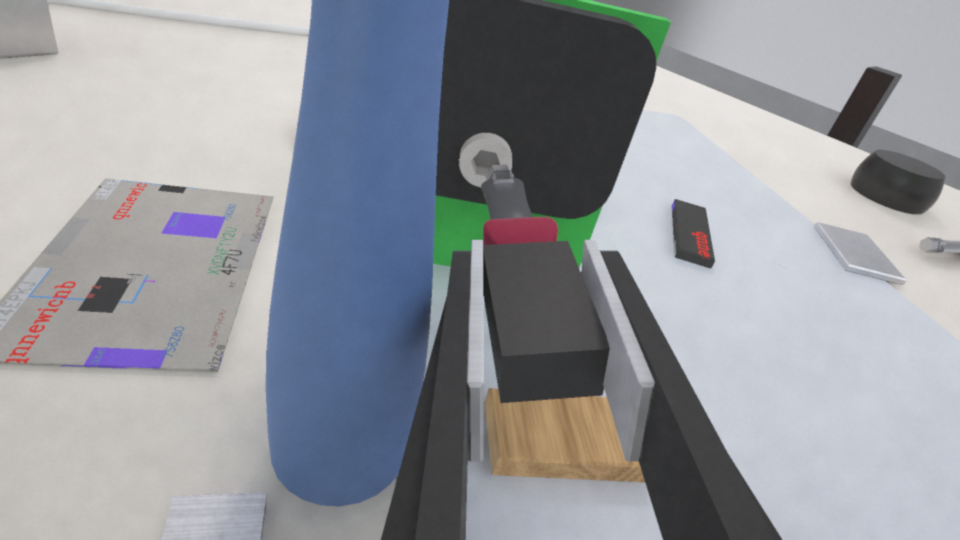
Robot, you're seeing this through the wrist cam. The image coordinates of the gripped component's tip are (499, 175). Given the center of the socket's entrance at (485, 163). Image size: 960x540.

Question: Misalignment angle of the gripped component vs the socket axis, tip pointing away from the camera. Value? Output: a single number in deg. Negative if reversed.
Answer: -2
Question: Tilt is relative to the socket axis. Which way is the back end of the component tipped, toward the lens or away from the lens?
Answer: Away from the lens
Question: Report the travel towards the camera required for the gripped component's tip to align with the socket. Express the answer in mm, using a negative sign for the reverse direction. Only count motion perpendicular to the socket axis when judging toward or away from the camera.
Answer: 0
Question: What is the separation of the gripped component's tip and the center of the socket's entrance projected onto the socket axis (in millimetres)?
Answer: 8
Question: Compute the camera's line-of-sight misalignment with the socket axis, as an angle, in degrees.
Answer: 24
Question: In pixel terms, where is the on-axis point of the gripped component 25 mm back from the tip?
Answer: (513, 224)
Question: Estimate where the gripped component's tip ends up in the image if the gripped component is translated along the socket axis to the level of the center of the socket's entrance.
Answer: (498, 162)
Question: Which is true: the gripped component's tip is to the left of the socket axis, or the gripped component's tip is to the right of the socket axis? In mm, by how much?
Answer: 4 mm right
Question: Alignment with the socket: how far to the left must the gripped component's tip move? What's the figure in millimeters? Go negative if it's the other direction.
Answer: 4
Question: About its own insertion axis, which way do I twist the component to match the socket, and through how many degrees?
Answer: Clockwise, through 12 degrees.
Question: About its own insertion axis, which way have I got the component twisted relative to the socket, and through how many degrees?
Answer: Counterclockwise, through 12 degrees.
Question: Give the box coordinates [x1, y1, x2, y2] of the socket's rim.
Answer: [471, 150, 500, 176]
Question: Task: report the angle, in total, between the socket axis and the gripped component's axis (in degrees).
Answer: 6
